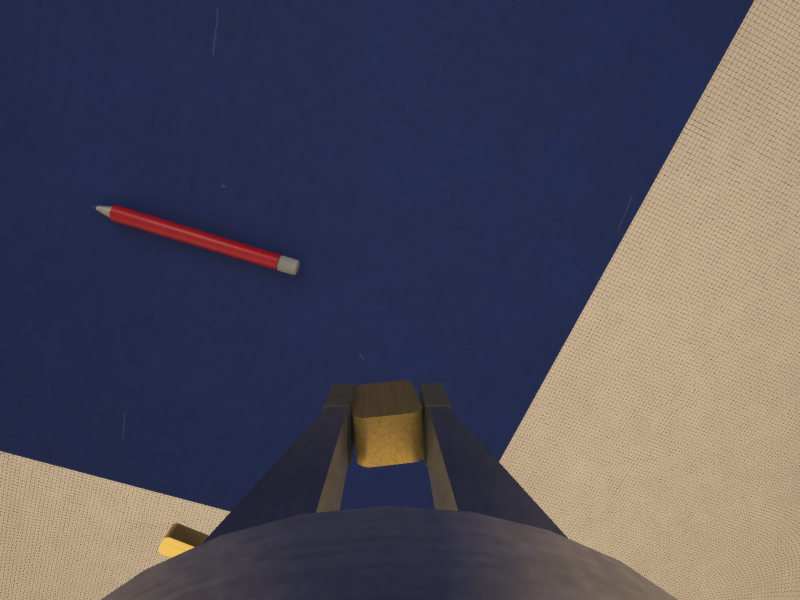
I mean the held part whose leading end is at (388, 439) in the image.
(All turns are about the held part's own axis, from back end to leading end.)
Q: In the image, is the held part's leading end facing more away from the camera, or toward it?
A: away
